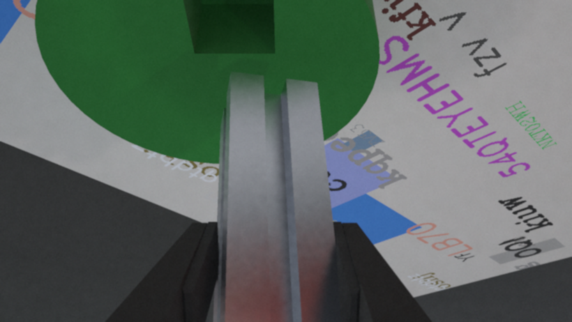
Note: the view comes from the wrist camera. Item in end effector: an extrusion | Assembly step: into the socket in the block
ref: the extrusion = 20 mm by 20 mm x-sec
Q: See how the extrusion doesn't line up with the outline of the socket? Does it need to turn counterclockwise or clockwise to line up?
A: counterclockwise
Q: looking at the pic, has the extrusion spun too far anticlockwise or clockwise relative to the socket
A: clockwise
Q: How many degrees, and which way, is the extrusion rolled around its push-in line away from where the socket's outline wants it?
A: 13° clockwise.
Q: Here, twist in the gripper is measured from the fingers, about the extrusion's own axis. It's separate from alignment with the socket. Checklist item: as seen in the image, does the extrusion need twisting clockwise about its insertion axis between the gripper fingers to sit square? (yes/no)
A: No
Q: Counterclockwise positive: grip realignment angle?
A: +13°
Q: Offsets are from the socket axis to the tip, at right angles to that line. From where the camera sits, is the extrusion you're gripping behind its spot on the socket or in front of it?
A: Behind
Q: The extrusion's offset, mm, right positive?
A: 10 mm
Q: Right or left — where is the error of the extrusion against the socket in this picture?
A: Right
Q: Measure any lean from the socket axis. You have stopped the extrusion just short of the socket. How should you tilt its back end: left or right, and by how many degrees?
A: Left, 3°
